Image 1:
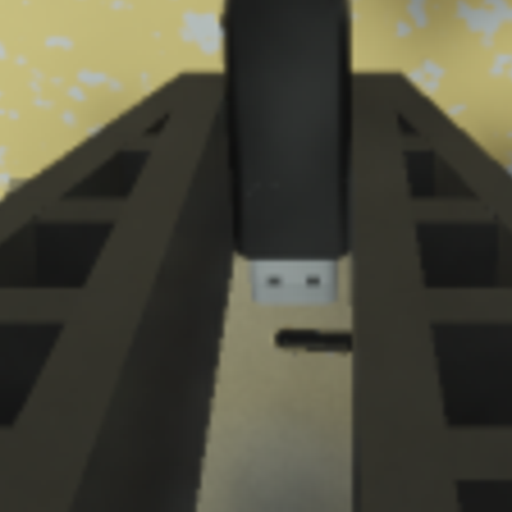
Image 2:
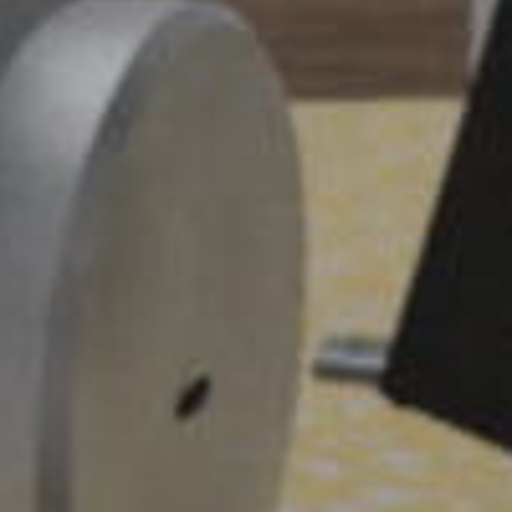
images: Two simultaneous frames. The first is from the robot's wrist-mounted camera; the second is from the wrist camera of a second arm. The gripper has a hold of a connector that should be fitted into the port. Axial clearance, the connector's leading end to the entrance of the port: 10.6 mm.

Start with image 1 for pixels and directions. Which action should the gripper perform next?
Tilt the connector's tail end 5° to the right, pivoting on its tip. Shift the connector 2.5 mm to the right and 4.2 mm further from the camera. Then slide it straight in.
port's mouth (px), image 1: (316, 341)
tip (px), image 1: (294, 296)
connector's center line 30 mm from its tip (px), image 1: (287, 36)
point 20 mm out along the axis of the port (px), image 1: (330, 195)
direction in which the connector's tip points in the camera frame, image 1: [0.00, 0.82, 0.58]
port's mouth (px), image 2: (193, 396)
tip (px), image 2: (319, 356)
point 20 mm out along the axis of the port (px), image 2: (416, 423)
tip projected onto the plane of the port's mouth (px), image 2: (204, 343)
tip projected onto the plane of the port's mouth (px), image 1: (288, 370)
